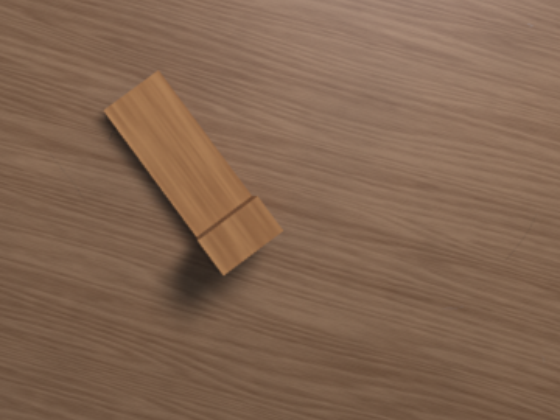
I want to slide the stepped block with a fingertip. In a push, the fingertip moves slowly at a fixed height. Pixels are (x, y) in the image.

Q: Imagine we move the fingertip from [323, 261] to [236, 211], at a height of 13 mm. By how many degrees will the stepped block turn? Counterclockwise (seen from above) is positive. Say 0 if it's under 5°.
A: 0
